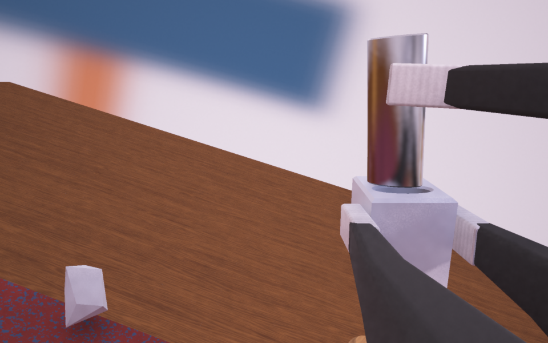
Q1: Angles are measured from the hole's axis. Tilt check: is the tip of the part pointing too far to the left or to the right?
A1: right

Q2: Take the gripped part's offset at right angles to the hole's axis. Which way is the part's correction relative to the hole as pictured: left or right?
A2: Right

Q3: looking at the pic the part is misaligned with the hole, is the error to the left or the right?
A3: to the left

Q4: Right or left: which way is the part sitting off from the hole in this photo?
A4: left
